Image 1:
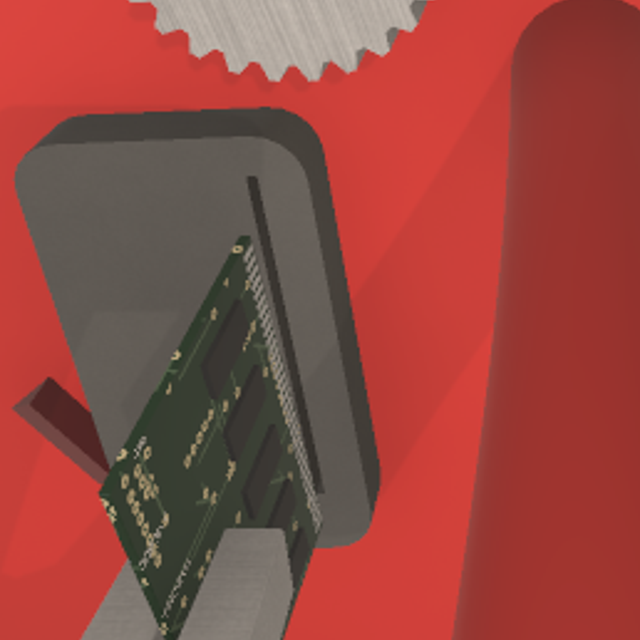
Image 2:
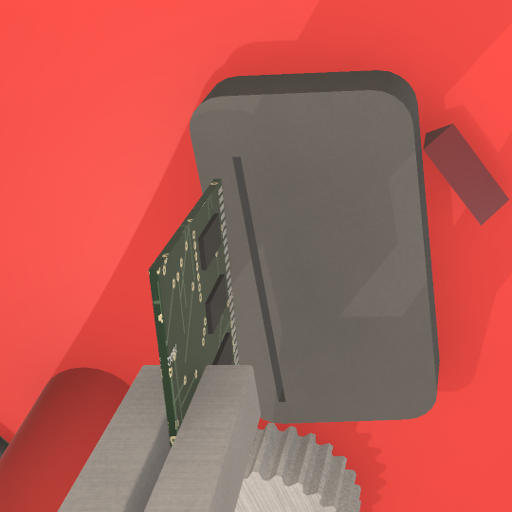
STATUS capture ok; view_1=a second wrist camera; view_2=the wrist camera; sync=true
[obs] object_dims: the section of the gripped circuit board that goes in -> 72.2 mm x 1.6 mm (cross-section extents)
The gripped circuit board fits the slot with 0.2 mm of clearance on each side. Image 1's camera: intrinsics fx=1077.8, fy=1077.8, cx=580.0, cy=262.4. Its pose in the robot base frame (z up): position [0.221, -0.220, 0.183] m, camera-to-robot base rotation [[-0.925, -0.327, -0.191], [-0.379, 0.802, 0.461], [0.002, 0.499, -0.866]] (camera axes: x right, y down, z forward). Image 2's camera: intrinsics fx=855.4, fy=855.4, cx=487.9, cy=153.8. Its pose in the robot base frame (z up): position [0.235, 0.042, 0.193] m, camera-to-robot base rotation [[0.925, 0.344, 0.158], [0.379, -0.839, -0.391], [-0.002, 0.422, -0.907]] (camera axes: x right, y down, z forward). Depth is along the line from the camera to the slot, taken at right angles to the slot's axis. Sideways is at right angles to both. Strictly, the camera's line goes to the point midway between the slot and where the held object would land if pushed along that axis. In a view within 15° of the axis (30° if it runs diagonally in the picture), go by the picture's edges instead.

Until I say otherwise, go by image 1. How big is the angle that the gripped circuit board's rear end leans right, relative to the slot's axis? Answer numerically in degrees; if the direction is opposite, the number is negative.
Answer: -1.1

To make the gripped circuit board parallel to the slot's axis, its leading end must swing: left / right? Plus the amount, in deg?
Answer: left, 1.1°

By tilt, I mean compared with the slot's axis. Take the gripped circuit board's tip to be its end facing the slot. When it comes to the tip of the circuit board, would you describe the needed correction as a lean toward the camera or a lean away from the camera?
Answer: Away

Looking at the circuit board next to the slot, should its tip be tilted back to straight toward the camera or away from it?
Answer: Its tip should be tilted back away from the camera.

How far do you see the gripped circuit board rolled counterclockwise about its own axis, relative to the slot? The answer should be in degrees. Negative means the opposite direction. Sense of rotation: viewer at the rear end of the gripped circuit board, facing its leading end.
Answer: -2.6

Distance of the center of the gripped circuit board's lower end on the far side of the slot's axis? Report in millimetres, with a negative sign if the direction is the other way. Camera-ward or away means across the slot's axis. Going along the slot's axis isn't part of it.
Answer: -1.7

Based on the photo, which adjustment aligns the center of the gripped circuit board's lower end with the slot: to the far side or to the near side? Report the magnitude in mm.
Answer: far side, 1.7 mm
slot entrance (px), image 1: [288, 349]
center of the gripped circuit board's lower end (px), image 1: [287, 395]
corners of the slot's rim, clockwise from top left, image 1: [247, 182], [258, 182], [324, 489], [314, 489]
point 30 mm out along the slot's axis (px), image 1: [246, 452]
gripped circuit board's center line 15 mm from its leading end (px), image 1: [259, 460]
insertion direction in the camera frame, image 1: [0.00, -0.50, 0.87]
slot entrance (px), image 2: [260, 288]
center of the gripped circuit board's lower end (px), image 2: [232, 325]
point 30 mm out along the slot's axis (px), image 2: [227, 365]
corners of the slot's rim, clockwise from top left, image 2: [233, 161], [241, 161], [285, 398], [277, 398]
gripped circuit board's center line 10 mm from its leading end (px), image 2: [223, 346]
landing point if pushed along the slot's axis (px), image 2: [248, 289]
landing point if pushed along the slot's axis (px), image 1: [305, 347]

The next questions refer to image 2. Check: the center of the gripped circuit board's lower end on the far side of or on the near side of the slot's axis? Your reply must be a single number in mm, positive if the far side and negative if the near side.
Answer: 1.8

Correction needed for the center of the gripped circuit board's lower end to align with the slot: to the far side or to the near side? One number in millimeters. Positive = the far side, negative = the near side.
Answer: -1.8

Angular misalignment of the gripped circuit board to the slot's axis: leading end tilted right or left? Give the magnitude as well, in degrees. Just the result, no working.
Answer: left, 0.9°
